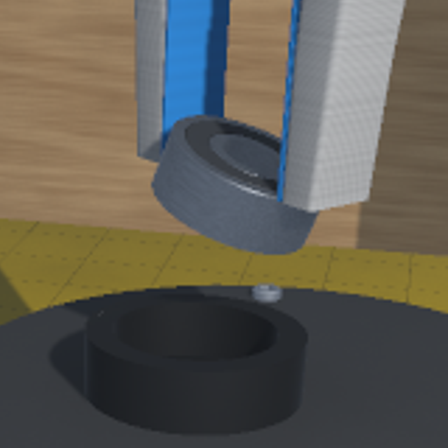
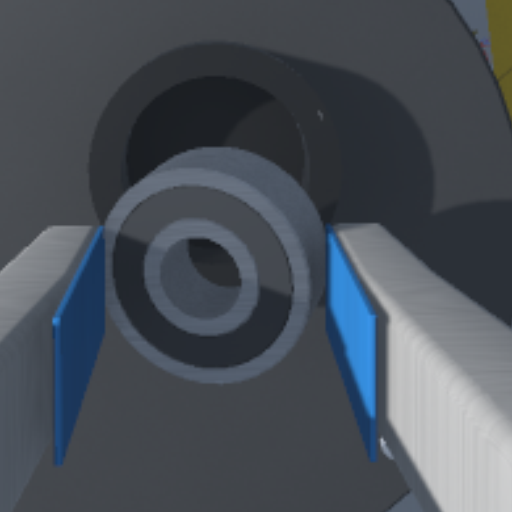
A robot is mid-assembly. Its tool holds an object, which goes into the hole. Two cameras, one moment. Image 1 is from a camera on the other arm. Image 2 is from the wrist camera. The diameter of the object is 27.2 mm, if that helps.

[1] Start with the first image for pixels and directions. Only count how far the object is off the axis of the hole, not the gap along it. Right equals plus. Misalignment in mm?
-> 4 mm

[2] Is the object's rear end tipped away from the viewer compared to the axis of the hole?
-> No

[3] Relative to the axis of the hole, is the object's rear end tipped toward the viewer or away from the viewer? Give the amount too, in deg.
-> Toward, 9°

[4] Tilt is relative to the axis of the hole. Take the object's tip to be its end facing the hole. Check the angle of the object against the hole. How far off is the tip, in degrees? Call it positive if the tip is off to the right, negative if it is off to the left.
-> -18°

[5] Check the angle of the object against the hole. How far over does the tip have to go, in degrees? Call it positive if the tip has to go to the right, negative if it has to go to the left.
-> +18°

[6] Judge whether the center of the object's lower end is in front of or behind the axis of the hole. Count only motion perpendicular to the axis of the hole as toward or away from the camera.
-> Behind

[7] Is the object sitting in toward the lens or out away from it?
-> out
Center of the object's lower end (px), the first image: (229, 209)
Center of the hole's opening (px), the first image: (195, 330)
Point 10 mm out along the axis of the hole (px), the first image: (199, 272)
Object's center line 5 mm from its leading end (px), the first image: (240, 182)
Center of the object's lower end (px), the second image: (225, 249)
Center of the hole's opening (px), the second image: (215, 170)
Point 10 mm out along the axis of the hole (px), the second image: (215, 182)
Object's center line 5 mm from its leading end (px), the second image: (212, 263)
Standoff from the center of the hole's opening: 19 mm
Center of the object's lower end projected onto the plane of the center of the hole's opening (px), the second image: (223, 217)
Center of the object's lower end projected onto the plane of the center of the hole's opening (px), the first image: (222, 320)

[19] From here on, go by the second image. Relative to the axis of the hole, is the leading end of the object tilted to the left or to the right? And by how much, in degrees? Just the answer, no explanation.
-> Right, 18°
